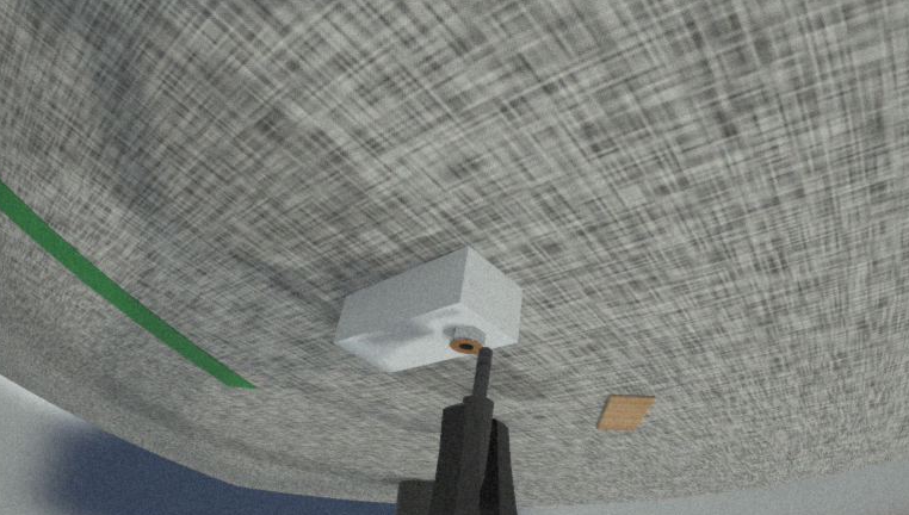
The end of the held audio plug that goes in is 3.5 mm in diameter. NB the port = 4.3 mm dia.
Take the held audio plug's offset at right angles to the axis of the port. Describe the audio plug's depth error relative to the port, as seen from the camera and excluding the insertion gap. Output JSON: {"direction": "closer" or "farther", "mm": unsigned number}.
{"direction": "closer", "mm": 18.6}
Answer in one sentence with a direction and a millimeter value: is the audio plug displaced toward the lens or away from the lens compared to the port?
It is displaced 18.6 mm toward the lens.
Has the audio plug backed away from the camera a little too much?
No
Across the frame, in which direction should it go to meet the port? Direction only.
left
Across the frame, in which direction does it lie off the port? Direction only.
right
